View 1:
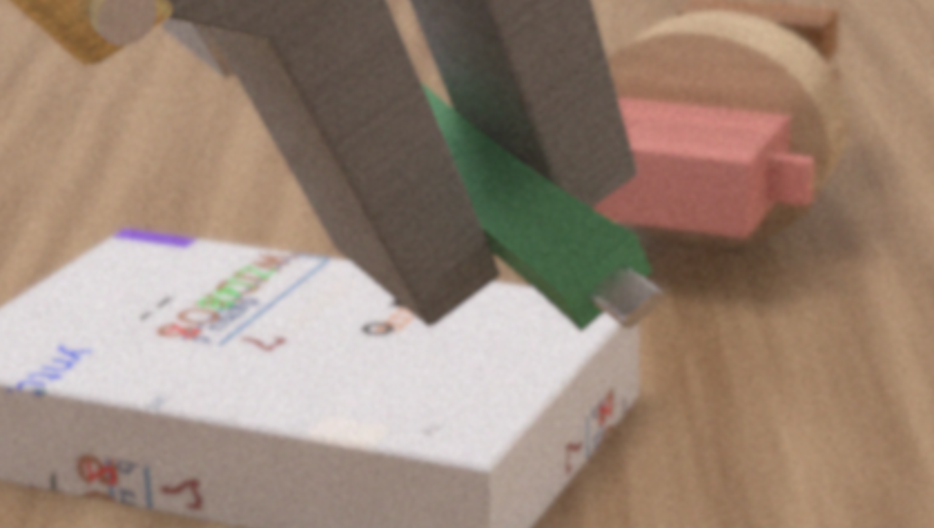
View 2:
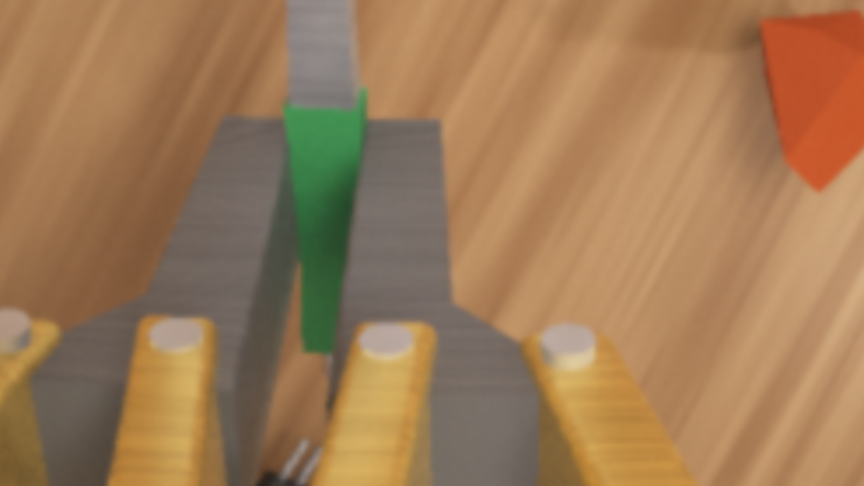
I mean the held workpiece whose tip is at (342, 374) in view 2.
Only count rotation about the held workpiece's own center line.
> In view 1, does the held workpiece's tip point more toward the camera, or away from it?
toward

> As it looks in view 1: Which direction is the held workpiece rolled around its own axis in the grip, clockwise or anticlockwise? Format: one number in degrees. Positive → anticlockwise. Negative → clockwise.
4.5
